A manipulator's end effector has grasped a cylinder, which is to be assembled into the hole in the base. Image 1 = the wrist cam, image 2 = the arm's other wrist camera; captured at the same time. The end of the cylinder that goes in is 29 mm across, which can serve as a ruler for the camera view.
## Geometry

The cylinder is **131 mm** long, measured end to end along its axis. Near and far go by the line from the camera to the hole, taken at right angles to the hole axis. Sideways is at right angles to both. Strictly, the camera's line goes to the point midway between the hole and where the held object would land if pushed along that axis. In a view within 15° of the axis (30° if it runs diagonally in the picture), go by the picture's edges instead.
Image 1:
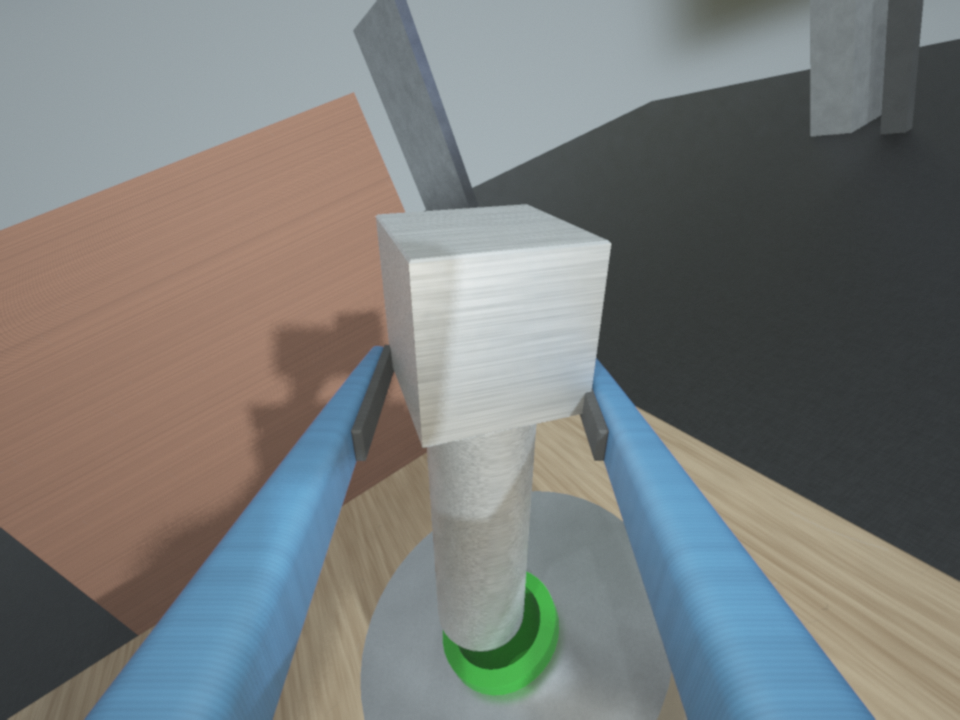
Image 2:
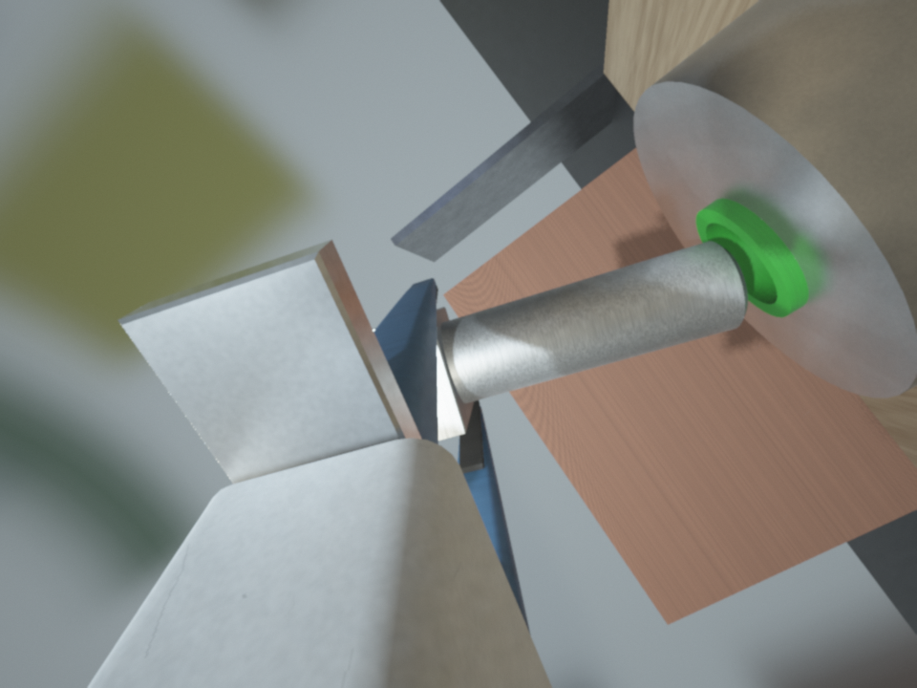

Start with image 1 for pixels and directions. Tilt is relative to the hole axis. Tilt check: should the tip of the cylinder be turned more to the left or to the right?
right

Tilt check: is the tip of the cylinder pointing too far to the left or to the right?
left

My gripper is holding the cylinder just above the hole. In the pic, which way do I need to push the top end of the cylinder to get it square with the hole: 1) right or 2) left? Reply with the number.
2

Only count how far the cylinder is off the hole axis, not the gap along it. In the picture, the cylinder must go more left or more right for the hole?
More right

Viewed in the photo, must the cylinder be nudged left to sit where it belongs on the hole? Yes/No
No

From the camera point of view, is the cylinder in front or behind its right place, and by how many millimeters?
Behind, 2.8 mm

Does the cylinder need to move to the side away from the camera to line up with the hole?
No

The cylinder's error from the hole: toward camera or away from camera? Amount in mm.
Away from camera, 2.8 mm.
